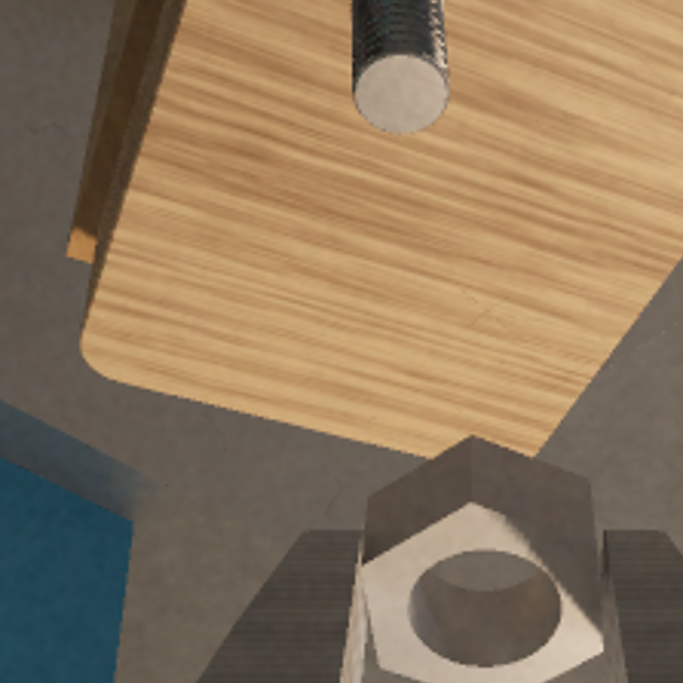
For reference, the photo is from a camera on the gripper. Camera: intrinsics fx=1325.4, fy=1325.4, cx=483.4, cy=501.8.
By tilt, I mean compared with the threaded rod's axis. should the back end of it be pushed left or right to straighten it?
right

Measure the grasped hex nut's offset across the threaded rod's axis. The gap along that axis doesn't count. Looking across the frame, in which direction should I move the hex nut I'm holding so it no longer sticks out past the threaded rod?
To the left.

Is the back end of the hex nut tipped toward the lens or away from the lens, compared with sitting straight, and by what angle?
Toward the lens, 16°

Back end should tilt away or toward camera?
away
